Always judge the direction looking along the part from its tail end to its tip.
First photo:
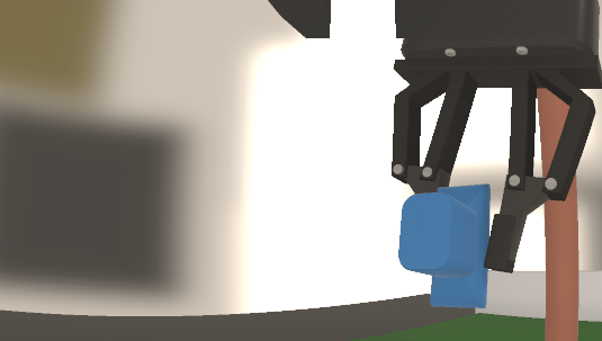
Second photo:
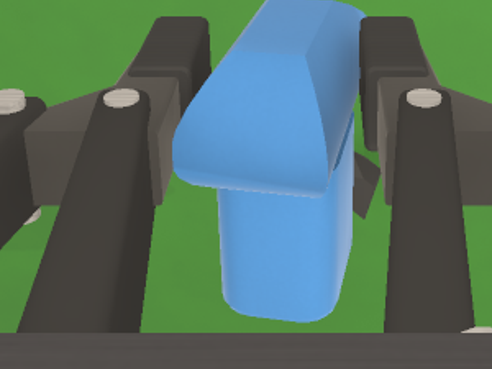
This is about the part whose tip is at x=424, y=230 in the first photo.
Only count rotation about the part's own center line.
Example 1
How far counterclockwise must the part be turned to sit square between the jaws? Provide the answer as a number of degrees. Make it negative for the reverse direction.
10

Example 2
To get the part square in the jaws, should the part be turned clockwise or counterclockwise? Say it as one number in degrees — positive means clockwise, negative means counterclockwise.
-10
